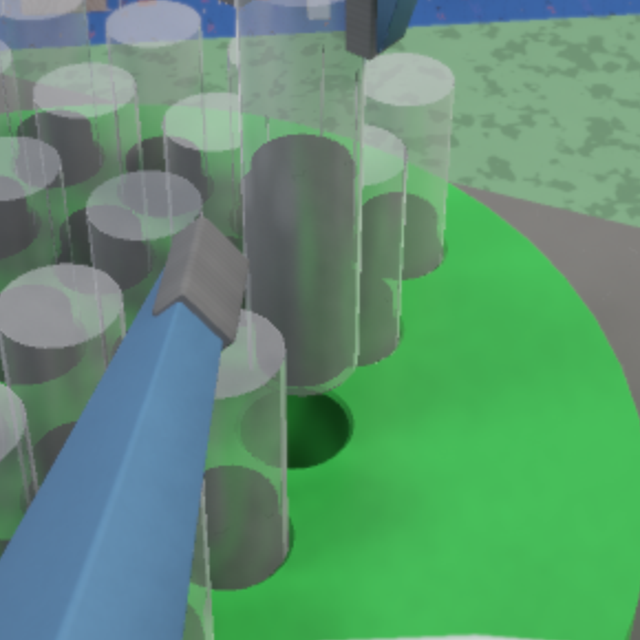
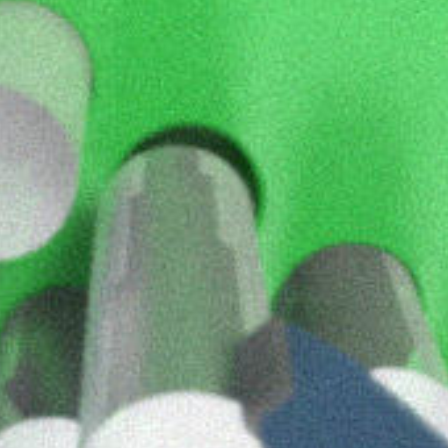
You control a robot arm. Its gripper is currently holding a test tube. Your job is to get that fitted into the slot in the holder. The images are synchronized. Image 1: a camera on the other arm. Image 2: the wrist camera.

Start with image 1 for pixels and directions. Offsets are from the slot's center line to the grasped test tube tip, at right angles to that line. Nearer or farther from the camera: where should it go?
nearer
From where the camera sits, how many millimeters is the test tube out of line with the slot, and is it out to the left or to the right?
2 mm, to the right
